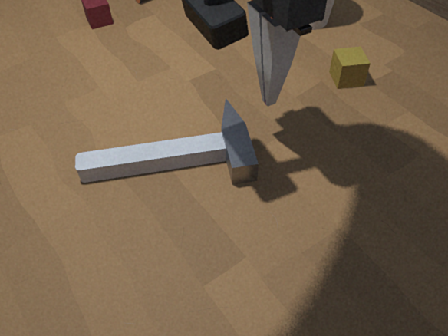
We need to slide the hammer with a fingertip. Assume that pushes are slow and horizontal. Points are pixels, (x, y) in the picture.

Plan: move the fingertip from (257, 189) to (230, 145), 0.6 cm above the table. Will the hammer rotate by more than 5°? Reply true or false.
true
